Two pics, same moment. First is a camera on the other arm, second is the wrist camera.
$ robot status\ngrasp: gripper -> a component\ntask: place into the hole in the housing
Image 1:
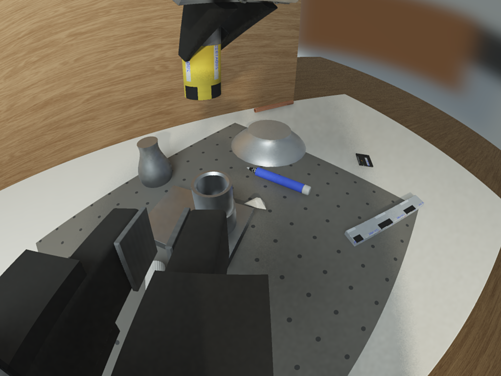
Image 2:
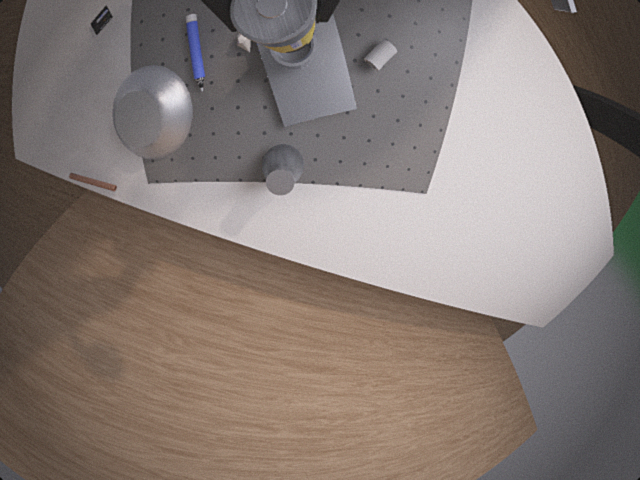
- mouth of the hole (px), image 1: [211, 182]
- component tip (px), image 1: [203, 94]
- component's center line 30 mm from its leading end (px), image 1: [201, 53]
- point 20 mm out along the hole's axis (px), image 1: [209, 164]
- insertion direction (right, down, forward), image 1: [-0.01, 0.75, 0.67]
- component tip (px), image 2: [287, 29]
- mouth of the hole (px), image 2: [293, 44]
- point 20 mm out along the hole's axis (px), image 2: [292, 42]
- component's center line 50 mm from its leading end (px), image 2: [272, 5]
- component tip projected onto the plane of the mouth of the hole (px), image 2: [292, 44]
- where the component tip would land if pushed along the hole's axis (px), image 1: [212, 182]
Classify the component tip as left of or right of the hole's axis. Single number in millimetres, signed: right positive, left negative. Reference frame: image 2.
-1
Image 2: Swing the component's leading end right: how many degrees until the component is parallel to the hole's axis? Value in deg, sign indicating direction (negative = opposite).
-2
